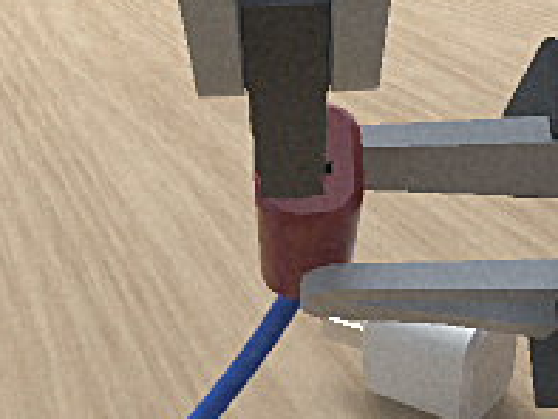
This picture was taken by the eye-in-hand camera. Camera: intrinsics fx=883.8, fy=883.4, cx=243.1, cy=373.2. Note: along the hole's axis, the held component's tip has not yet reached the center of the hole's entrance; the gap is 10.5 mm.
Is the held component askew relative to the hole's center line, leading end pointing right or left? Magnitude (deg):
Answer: 1° right

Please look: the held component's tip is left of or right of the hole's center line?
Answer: Left

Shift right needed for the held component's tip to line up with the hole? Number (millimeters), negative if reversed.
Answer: 3

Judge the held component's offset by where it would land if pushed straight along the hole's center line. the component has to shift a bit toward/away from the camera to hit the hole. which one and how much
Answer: away, 10 mm

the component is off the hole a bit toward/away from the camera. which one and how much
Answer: toward, 10 mm

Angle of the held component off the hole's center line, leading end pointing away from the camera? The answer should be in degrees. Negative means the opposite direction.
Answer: 1

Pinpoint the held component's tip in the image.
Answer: (290, 195)

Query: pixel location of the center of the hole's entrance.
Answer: (314, 168)

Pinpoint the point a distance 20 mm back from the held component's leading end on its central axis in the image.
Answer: (288, 99)

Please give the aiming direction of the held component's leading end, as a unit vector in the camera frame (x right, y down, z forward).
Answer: [0.07, 0.28, 0.96]

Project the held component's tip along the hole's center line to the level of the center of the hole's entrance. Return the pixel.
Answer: (290, 233)

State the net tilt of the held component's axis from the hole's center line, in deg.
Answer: 1
